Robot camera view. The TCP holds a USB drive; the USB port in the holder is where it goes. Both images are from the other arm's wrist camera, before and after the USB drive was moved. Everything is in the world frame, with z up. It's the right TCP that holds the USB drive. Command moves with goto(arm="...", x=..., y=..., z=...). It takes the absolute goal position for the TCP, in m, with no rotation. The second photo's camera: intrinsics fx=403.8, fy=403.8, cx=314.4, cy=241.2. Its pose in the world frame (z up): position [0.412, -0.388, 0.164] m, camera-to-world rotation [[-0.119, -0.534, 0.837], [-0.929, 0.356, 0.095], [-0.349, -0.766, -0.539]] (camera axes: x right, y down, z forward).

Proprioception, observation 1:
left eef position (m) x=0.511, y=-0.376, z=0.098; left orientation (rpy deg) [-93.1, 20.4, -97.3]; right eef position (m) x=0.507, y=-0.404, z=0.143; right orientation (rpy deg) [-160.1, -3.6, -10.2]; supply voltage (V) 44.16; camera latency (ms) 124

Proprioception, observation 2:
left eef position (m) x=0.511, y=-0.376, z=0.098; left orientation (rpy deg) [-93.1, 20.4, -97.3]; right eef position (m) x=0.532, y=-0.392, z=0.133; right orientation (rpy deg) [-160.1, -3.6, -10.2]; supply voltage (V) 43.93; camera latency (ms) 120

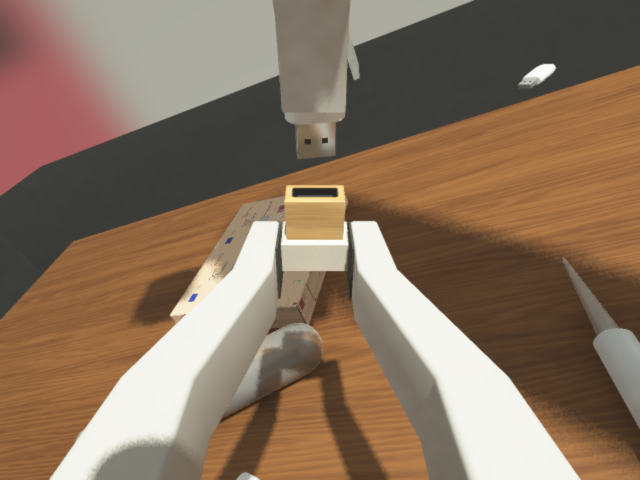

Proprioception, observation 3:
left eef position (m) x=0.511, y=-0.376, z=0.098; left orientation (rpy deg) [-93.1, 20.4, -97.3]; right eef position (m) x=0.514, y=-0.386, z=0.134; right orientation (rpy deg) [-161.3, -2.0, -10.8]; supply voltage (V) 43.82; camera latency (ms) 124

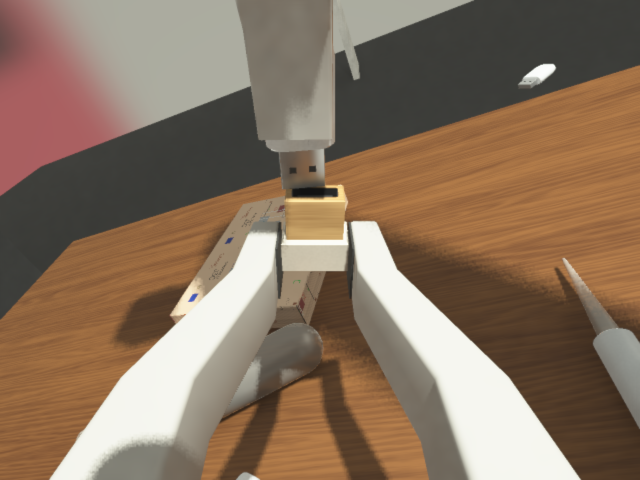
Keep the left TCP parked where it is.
goto(arm="left", x=0.511, y=-0.376, z=0.098)
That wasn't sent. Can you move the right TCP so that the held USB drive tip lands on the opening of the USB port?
goto(arm="right", x=0.510, y=-0.388, z=0.132)
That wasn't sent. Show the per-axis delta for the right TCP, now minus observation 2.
x=-0.018, y=0.006, z=0.001
